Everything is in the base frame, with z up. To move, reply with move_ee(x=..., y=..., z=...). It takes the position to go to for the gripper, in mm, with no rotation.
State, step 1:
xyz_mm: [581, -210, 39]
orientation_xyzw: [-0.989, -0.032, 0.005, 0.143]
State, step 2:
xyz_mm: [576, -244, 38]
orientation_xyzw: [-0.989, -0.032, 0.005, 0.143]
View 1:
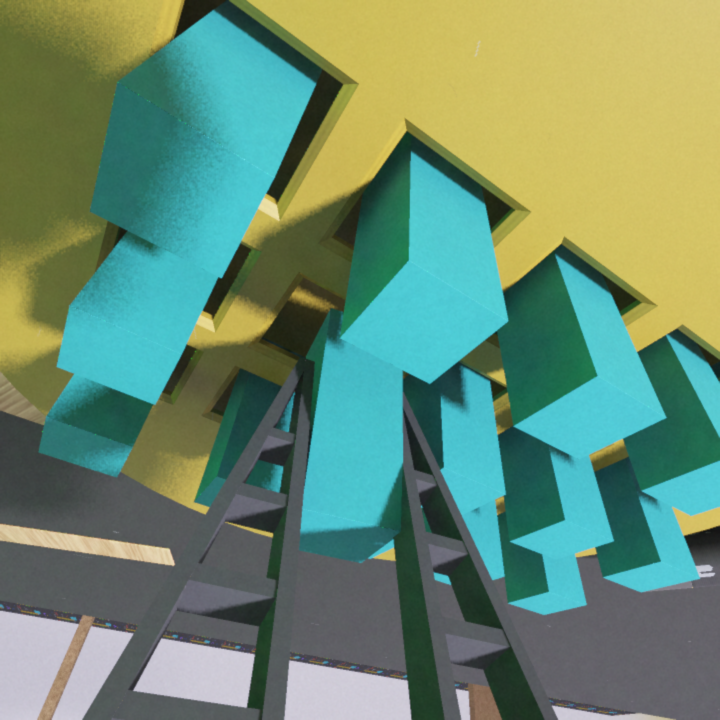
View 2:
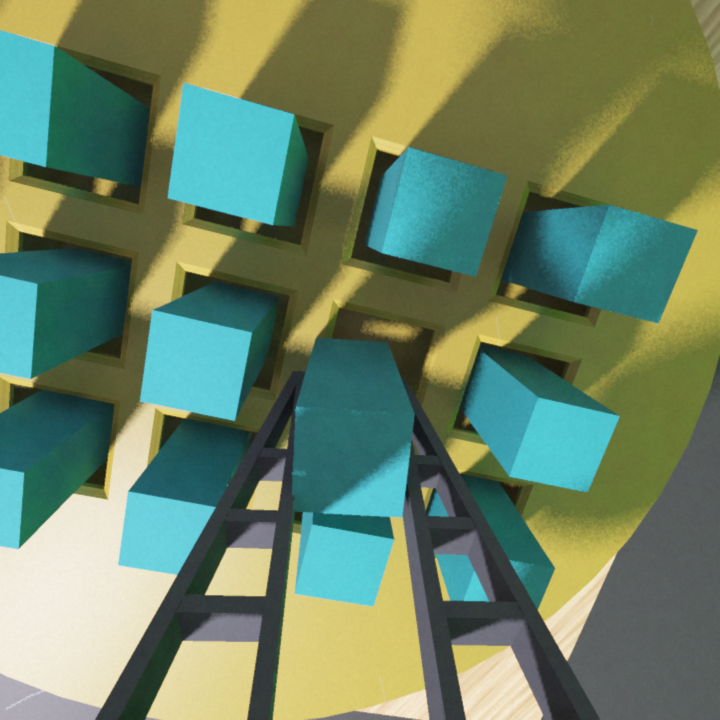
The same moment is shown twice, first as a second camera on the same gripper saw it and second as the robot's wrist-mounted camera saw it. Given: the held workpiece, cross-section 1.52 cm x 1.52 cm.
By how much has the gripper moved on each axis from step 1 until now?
[-5, -34, -1]

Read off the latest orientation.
[-0.989, -0.032, 0.005, 0.143]

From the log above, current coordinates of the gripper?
[576, -244, 38]

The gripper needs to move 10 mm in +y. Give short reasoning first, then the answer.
Now at [576, -244, 38]
Move by [0, 10, 0]
x: 576 + 0 = 576
y: -244 + 10 = -234
z: 38 + 0 = 38
=> move_ee(x=576, y=-234, z=38)
